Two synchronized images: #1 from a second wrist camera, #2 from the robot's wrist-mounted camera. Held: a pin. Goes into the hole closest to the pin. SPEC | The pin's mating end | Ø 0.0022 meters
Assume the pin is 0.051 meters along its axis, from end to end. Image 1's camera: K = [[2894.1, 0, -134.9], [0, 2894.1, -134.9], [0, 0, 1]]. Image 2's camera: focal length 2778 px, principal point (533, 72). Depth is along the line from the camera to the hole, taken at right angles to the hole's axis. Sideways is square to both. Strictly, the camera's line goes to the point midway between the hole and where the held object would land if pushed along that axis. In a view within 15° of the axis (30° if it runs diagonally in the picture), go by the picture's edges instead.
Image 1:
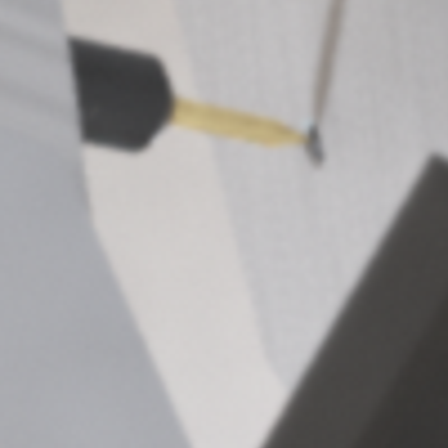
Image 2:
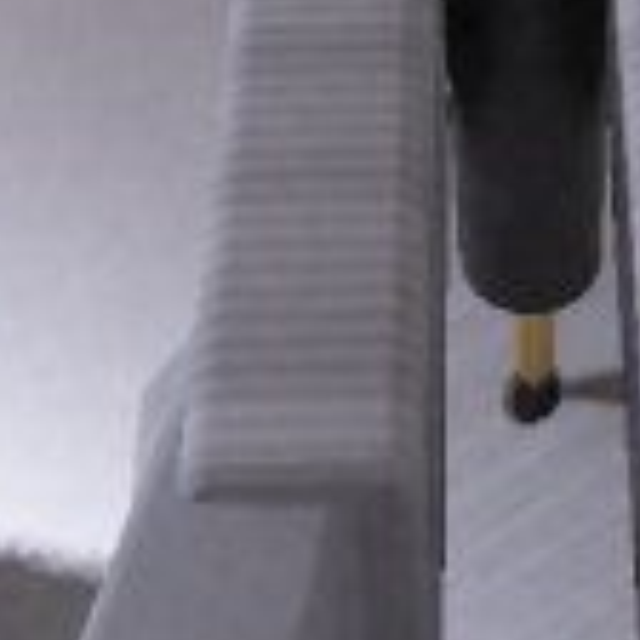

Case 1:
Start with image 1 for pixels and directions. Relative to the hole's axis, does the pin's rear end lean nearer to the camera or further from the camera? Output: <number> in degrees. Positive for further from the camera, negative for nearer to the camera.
-18

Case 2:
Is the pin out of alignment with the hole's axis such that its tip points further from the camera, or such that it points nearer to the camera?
further

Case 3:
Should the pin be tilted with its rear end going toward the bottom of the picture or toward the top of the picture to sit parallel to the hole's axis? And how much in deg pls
down, 21°

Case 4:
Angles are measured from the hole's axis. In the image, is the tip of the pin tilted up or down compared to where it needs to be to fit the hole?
down

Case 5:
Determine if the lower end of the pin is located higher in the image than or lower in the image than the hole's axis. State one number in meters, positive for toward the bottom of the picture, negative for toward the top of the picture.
-0.0003

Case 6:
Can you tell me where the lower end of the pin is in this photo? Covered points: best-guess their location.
(309, 141)

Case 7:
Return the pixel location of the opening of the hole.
(312, 144)

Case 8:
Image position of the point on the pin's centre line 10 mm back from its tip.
(198, 116)

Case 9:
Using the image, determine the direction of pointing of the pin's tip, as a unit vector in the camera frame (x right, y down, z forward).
[0.87, 0.22, 0.43]

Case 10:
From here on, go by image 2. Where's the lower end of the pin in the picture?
(534, 389)

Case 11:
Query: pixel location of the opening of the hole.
(532, 393)

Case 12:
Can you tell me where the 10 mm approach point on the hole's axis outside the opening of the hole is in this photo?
(444, 319)

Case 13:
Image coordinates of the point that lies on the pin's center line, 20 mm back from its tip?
(529, 201)

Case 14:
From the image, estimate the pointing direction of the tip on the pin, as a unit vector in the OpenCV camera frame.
[0.01, 0.56, 0.83]

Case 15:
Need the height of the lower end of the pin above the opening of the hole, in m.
0.0002 m

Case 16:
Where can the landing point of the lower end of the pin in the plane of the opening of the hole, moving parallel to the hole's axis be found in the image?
(536, 390)

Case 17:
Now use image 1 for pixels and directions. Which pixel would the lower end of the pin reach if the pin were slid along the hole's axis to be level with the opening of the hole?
(312, 140)

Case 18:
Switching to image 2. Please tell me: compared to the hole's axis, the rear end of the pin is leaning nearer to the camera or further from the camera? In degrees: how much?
nearer, 19°
